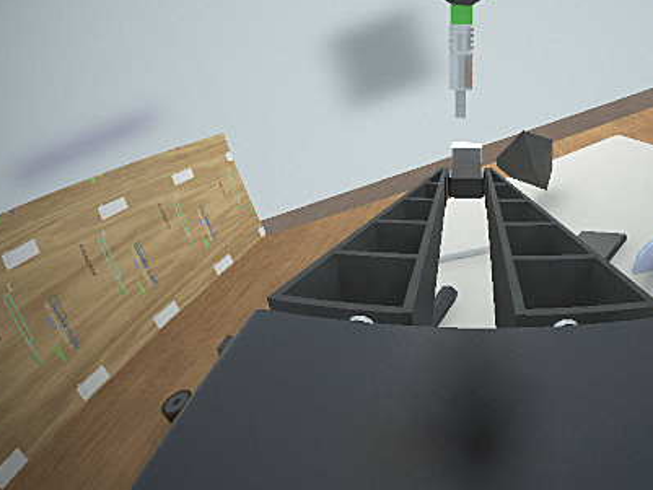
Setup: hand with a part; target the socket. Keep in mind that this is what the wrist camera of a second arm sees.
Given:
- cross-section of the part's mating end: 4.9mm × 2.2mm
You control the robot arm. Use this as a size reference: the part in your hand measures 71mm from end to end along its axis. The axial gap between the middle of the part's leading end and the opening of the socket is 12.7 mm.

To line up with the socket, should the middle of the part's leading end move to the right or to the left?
right

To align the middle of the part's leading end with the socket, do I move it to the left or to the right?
right

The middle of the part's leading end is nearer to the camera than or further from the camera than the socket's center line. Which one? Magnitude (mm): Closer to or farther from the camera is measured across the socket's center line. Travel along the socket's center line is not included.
Hard to tell from this view: somewhere between 6.0 mm nearer and 11.0 mm further. A closer look or another angle would help.

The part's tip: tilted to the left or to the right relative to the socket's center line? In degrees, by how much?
0°

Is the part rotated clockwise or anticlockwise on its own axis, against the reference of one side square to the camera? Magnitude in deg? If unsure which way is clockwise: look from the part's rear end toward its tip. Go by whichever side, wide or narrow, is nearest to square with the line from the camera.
Unclear from this view: somewhere between 31° clockwise and 40° anticlockwise. I'd look again from closer, or from another side.

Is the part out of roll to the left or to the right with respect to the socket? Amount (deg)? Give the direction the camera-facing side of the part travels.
Can't tell exactly from this view: probably between 53° left and 19° right. I'd look again from closer, or from another side.
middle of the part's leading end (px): (460, 117)
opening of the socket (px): (466, 145)
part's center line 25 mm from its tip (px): (460, 63)
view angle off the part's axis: 83°
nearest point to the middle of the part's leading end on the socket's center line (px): (467, 118)
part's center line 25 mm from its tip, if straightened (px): (460, 63)
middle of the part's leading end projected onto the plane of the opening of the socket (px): (459, 144)
